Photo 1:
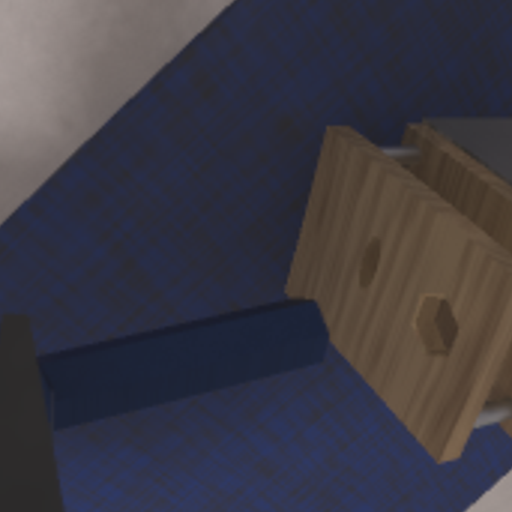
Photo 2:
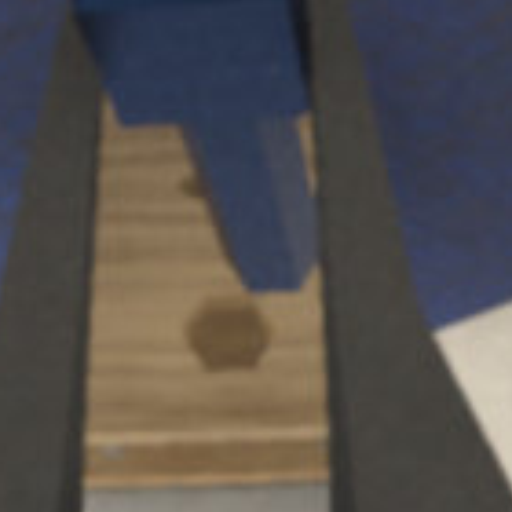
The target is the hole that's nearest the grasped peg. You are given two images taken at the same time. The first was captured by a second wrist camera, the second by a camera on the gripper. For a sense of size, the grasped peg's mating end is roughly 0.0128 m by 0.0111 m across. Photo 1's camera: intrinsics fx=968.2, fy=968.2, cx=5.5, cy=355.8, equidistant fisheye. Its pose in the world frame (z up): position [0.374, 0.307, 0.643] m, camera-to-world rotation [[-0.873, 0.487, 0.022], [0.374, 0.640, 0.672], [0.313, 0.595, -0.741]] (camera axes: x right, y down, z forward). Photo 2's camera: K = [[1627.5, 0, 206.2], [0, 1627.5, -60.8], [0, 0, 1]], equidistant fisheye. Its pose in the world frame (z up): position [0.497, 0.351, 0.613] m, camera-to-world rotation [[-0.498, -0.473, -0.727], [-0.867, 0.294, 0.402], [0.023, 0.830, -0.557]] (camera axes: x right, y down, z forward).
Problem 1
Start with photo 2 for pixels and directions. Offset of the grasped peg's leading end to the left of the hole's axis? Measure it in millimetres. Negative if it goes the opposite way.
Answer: -6.5

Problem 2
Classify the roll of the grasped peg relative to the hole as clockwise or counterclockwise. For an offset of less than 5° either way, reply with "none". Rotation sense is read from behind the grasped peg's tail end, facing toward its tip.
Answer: none

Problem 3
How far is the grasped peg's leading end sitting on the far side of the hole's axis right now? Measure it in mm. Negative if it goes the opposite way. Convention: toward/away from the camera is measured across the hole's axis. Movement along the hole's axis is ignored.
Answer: -2.9

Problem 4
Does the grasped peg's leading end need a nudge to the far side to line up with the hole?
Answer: Yes
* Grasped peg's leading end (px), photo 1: [310, 329]
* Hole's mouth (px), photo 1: [434, 325]
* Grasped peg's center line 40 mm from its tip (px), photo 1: [104, 379]
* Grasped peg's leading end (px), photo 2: [273, 252]
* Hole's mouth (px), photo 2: [229, 330]
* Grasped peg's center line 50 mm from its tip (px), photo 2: [217, 54]
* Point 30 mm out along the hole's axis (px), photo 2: [222, 251]
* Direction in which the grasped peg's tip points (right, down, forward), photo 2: [0.15, 0.56, 0.82]
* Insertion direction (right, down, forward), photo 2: [0.04, 0.56, 0.83]
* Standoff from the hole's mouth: 35.8 mm
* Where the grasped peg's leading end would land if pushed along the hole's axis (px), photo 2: [274, 346]
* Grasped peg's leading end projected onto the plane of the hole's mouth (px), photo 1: [452, 306]

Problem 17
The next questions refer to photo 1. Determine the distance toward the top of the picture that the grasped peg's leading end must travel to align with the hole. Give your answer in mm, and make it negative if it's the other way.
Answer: -3.1

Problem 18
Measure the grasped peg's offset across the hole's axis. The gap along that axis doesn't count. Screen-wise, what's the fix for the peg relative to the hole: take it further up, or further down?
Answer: Take it further down on the screen.

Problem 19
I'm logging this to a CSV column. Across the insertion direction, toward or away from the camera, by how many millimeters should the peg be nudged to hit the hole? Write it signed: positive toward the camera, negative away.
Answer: -6.4

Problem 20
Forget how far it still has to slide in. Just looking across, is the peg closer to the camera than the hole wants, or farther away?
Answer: closer
